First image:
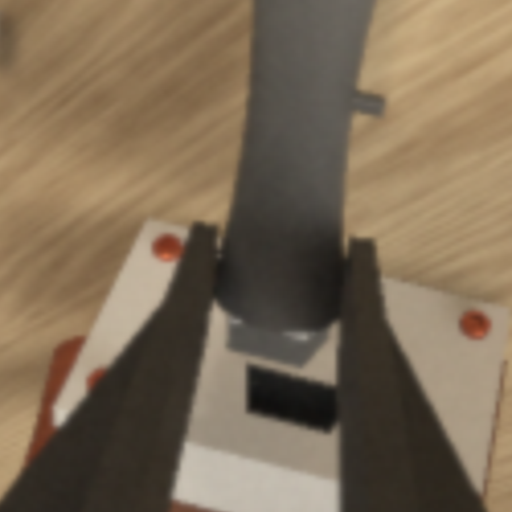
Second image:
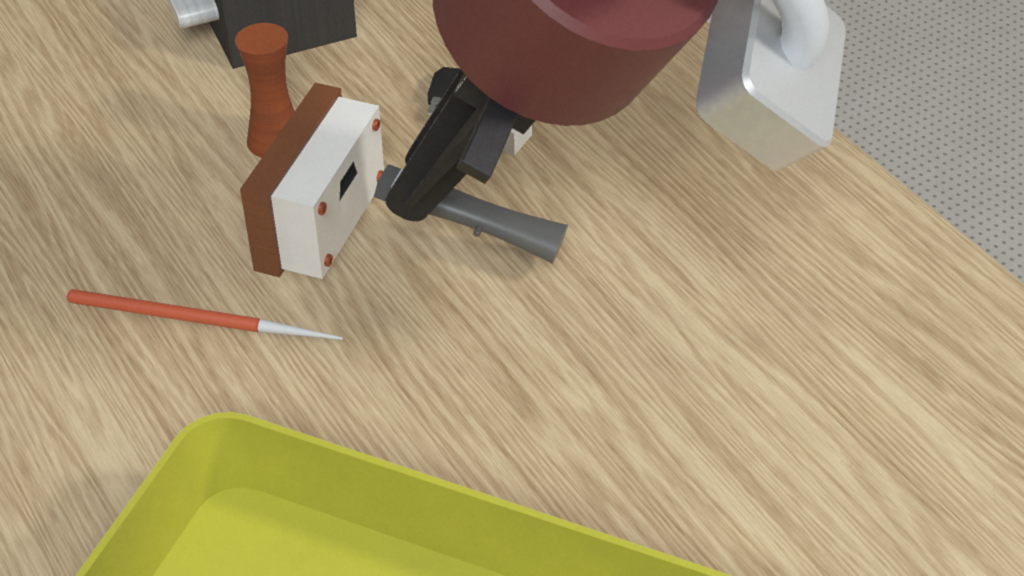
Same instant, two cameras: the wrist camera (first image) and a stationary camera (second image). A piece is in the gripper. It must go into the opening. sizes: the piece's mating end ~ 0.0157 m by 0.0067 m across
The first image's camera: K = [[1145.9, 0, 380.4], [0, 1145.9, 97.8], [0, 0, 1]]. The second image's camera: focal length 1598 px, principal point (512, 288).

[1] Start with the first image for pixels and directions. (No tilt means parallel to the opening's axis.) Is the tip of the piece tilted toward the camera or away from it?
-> toward
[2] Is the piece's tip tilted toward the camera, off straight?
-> Yes.
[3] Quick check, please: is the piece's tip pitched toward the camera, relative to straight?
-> Yes
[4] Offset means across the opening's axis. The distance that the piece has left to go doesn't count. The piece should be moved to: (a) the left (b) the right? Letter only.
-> b
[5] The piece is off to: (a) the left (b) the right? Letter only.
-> a
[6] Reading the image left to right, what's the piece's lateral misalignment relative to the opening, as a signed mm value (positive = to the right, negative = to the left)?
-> -4.5 mm
